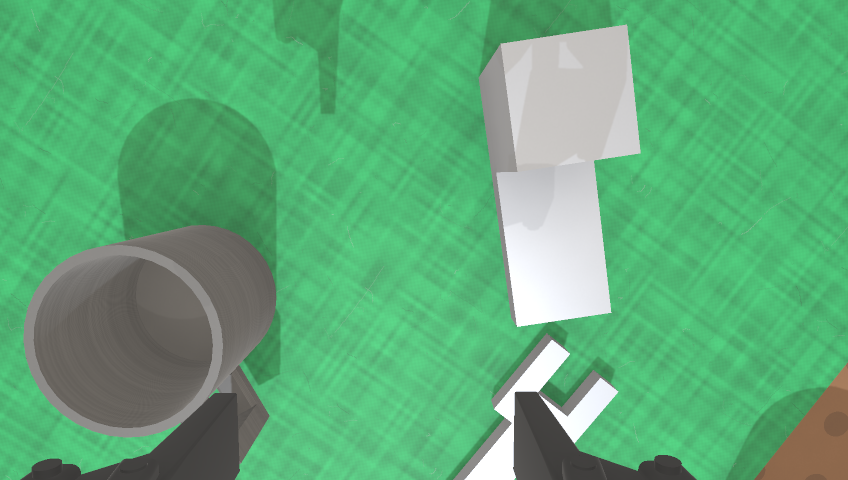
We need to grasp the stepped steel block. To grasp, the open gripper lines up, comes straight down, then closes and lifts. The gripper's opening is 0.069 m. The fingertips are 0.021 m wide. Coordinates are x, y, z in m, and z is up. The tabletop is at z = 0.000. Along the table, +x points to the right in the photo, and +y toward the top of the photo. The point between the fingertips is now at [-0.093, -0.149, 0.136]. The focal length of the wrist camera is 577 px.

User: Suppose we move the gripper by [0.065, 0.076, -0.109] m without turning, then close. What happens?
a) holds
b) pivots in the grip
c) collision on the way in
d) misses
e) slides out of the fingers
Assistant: a

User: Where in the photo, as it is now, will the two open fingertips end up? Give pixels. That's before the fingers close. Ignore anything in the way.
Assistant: [464, 146] and [626, 147]

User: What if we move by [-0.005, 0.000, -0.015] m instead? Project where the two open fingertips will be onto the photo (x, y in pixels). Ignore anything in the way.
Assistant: [238, 408] and [488, 407]

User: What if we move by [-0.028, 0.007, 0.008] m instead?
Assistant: [107, 420] and [403, 419]

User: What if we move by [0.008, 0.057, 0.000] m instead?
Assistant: [264, 204] and [552, 204]
